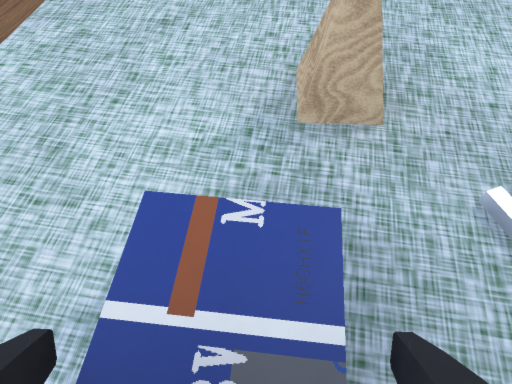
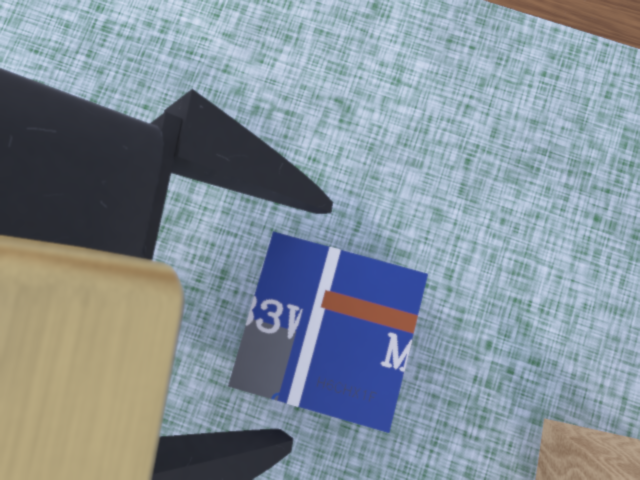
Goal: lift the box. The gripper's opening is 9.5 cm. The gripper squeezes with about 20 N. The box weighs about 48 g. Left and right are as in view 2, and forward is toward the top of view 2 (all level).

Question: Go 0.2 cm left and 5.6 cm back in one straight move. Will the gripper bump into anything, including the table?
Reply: Yes
